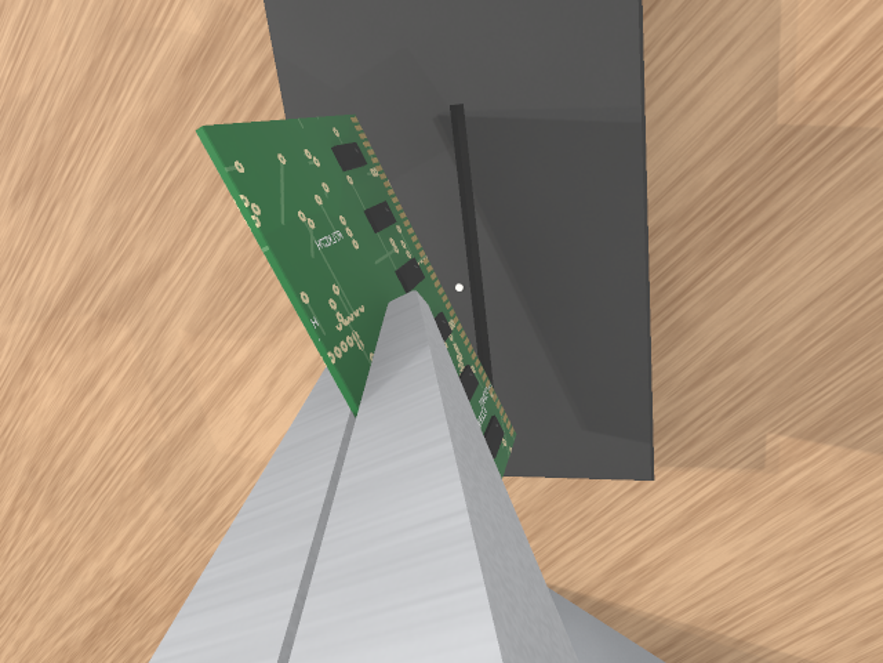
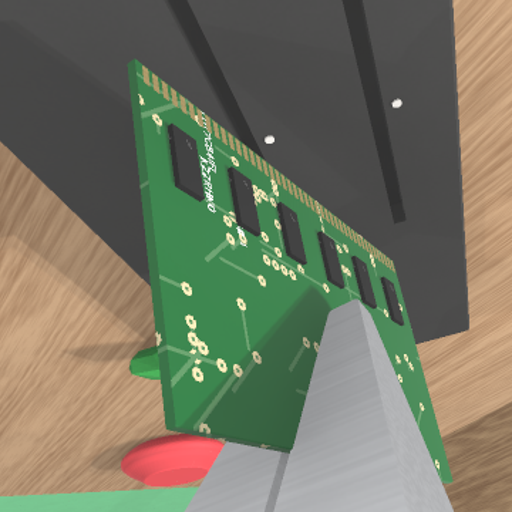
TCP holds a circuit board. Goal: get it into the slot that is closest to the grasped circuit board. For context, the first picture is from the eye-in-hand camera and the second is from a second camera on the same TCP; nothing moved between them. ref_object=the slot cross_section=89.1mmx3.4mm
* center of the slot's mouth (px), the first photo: [476, 286]
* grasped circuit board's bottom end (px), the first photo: [437, 283]
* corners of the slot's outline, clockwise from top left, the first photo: [449, 107], [463, 105], [499, 439], [487, 439]
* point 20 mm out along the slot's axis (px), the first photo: [458, 309]
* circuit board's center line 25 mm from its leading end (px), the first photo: [406, 315]
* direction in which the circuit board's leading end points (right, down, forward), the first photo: [0.26, -0.33, 0.91]
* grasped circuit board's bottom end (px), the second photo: [294, 187]
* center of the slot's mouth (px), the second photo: [248, 144]
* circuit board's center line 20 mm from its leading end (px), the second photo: [312, 269]
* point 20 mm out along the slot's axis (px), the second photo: [263, 223]
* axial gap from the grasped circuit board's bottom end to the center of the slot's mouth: 10.7 mm
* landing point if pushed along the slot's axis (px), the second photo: [286, 147]
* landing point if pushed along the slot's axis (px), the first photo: [448, 272]

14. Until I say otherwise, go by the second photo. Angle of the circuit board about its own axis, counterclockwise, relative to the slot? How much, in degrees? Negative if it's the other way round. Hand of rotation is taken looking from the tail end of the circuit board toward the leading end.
20.3

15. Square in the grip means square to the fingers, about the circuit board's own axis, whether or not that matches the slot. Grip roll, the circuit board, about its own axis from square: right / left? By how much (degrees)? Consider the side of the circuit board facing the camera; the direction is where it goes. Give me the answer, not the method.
right, 1.4°

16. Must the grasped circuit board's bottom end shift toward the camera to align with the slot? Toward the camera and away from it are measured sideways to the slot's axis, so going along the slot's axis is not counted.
yes

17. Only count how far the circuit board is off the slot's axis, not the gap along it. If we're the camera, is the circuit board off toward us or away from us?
away from us

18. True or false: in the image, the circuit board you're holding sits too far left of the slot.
False

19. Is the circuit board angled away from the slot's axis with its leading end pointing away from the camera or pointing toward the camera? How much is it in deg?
0.0°
